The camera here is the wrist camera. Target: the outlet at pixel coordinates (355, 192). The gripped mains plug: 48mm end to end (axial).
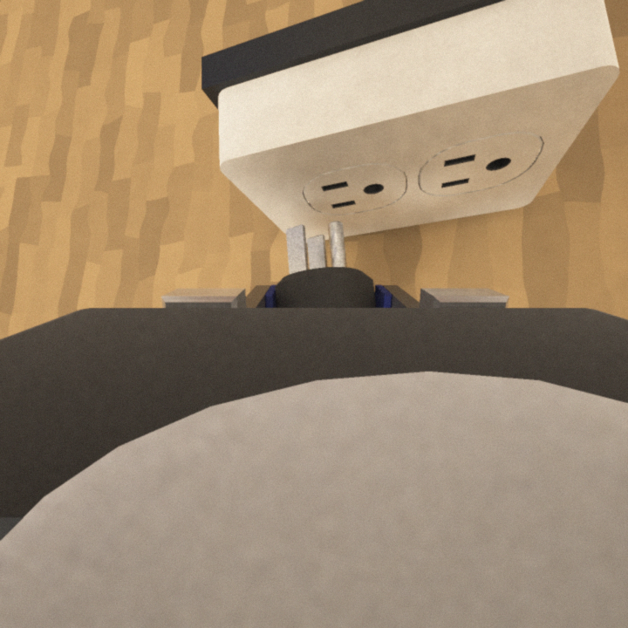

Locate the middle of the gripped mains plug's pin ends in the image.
(319, 227)
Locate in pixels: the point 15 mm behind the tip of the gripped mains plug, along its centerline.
(323, 272)
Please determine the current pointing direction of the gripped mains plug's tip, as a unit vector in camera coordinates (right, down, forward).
[-0.08, -0.99, 0.11]
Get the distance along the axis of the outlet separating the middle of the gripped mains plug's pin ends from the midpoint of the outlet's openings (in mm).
9 mm
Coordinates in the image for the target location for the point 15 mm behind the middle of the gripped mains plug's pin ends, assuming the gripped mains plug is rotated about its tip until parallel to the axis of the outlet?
(322, 272)
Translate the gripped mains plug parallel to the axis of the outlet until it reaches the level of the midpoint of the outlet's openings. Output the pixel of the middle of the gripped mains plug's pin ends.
(317, 201)
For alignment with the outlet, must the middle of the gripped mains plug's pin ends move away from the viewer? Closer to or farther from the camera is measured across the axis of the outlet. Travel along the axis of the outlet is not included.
No
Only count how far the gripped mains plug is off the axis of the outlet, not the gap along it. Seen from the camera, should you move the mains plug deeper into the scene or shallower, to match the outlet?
Shallower
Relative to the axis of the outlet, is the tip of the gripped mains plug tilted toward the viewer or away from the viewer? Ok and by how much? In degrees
Toward, 3°
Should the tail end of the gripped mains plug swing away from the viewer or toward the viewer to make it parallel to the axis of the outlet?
Toward
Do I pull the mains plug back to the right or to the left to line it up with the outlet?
right
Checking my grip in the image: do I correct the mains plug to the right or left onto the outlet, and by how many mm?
Right, 12 mm
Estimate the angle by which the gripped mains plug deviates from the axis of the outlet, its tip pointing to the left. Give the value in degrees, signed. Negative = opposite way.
1
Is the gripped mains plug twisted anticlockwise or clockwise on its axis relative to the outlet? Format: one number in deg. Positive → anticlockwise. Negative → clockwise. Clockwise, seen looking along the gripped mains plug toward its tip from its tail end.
15
